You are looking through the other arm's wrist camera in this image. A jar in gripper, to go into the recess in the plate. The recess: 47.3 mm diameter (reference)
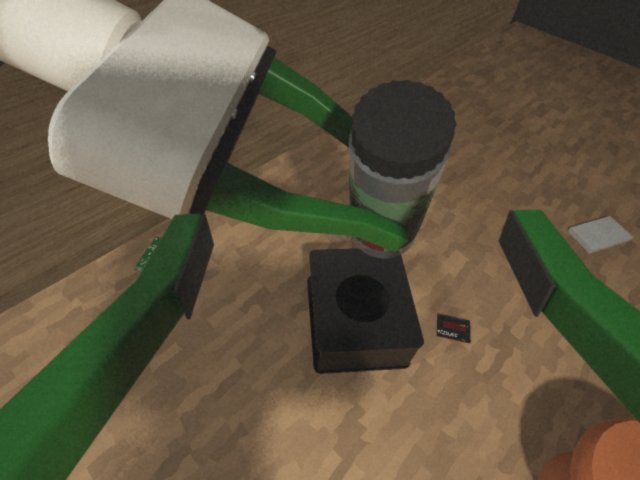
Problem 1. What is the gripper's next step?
Tilt the jar's back end 3° right and 18° to the far side, pivoting on its bottom. Then slide it straight in.
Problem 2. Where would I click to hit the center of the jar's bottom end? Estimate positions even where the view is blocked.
(383, 227)
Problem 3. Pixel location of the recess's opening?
(362, 297)
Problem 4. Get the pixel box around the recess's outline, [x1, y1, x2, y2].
[335, 275, 389, 322]
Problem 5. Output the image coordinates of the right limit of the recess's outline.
(388, 306)
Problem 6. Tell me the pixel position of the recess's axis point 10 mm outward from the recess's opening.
(364, 291)
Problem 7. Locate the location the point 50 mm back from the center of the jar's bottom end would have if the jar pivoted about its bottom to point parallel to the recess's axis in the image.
(400, 171)
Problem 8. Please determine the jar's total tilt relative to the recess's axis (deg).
19°
